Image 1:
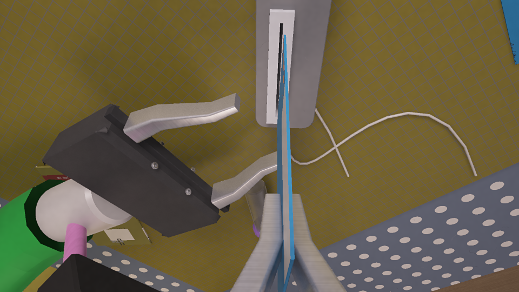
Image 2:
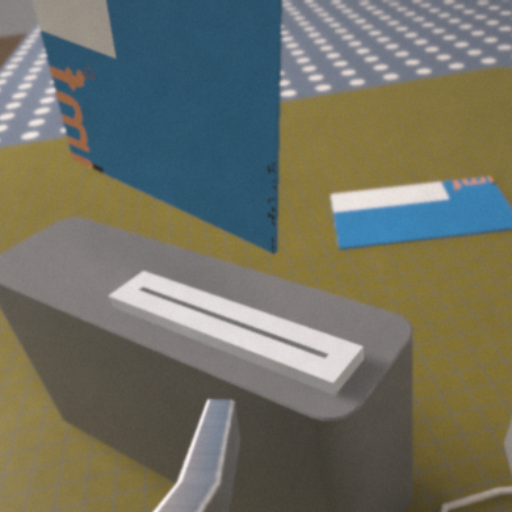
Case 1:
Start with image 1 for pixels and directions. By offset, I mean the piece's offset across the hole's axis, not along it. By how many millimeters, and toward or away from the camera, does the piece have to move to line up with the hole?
8.3 mm away from the camera.

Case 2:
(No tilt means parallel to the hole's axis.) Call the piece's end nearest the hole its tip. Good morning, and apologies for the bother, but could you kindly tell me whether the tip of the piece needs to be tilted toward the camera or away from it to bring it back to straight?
Away

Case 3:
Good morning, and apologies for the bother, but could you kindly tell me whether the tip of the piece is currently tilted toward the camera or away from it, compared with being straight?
Toward

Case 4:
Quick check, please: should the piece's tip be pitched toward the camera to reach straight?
No

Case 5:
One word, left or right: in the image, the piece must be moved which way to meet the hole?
left

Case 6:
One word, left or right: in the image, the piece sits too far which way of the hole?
right

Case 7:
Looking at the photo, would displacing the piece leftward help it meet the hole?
Yes
